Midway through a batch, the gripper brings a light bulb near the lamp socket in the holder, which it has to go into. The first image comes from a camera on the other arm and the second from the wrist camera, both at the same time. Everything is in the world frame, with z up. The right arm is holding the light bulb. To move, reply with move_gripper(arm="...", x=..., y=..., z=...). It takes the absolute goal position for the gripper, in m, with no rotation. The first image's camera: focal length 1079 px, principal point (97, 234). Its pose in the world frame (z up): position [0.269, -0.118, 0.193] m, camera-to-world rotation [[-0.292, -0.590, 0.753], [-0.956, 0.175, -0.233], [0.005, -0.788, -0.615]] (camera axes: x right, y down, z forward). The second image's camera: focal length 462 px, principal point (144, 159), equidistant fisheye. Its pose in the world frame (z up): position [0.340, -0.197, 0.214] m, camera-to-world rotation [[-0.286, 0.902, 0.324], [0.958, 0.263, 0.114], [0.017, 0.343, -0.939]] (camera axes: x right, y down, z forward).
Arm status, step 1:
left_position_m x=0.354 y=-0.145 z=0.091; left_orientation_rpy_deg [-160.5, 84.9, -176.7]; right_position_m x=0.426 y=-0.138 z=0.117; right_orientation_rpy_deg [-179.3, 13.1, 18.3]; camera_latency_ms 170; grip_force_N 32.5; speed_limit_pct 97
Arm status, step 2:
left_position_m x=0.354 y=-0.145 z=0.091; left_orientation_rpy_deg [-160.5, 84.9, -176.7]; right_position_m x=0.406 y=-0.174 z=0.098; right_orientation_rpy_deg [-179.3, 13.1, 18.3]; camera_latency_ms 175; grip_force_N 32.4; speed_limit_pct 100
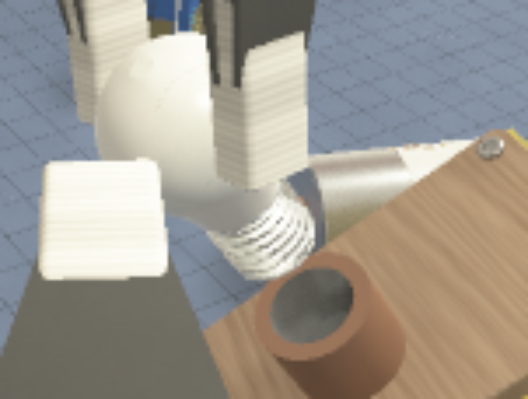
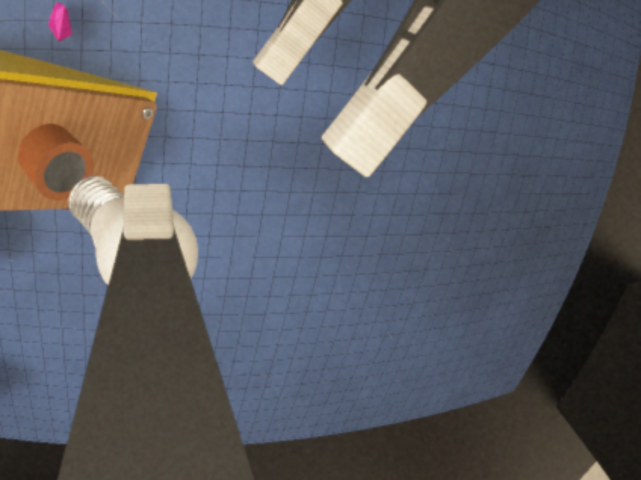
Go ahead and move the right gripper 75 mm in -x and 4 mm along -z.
move_gripper(arm="right", x=0.331, y=-0.174, z=0.094)
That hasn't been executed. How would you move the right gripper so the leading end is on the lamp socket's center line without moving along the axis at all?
move_gripper(arm="right", x=0.408, y=-0.173, z=0.097)
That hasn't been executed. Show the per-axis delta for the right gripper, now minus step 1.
x=-0.020 y=-0.036 z=-0.019
